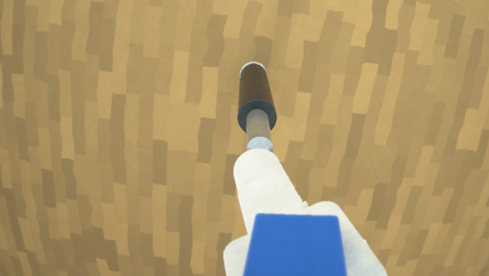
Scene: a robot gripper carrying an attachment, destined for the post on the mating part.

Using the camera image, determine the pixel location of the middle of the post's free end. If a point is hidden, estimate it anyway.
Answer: (260, 150)
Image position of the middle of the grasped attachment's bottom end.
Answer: (257, 170)
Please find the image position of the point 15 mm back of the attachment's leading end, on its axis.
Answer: (266, 192)
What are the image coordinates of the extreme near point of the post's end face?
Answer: (259, 142)
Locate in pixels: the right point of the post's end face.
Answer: (269, 150)
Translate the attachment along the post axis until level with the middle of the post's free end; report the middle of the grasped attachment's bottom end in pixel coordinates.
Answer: (255, 144)
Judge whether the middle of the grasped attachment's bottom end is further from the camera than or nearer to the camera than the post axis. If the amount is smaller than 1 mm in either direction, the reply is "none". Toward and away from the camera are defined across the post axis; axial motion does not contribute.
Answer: Nearer
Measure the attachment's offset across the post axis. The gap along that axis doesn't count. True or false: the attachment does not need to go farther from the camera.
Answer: False
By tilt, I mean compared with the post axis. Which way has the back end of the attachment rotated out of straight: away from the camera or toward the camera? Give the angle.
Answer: Toward the camera, 1.5°
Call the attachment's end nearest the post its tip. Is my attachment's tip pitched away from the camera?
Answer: Yes.
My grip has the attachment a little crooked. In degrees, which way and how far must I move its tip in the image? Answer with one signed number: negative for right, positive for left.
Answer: -7.5°
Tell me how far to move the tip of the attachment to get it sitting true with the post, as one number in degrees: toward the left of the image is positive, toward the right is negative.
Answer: -7.5°
